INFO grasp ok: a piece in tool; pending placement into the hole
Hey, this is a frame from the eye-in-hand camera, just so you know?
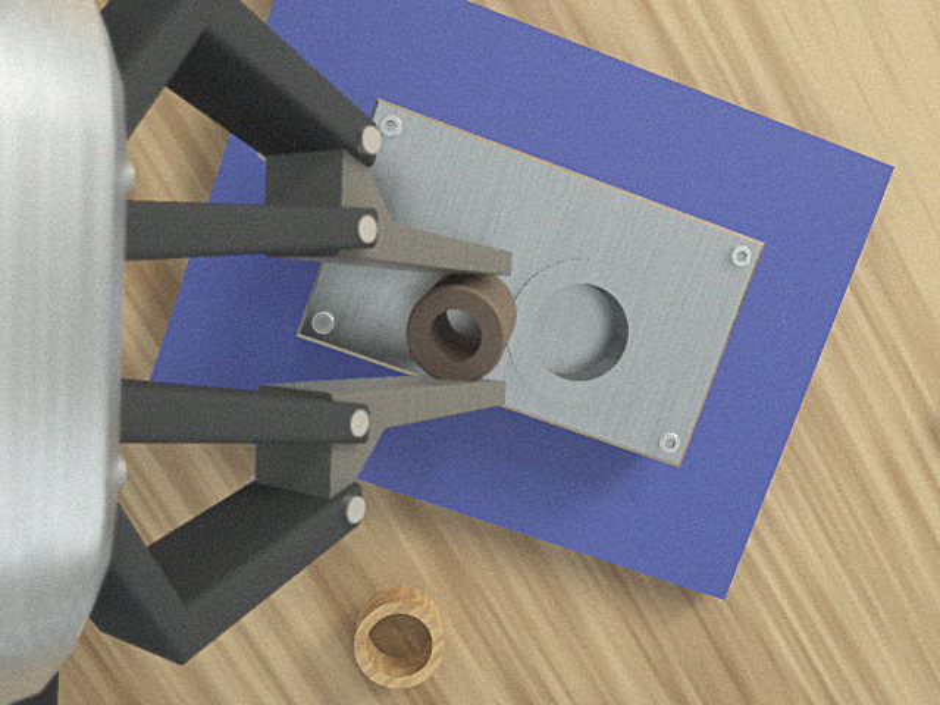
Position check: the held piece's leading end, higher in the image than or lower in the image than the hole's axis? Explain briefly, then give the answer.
Leading end at (471, 313), hole at (580, 332)
Gap along the axis ≈ 11.9 mm
Pushed straight in, it lands at (468, 309)
Its miss has a component of 23.3 px up in the image
Scale that way ≈ 3.98 px/mm
Offset = 23.3 / 3.98 = 5.9 mm
So: higher

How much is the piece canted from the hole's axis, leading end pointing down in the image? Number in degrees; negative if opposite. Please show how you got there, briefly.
Leading end at (471, 313)
20 mm back along its center line: (456, 333)
If it were straight, that would be at (477, 319)
The difference has a component of 14.6 px down in the image
At about 4.66 px/mm, that's 14.6 / 4.66 = 3.1 mm
Its back end leans asin(3.1 / 20) = 9° that way, so its leading end points up in the image
So: -9
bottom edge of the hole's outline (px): (579, 381)
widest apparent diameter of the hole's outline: 99 px
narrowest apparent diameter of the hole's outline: 96 px
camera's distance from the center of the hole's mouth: 22.5 cm
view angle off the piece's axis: 16 degrees
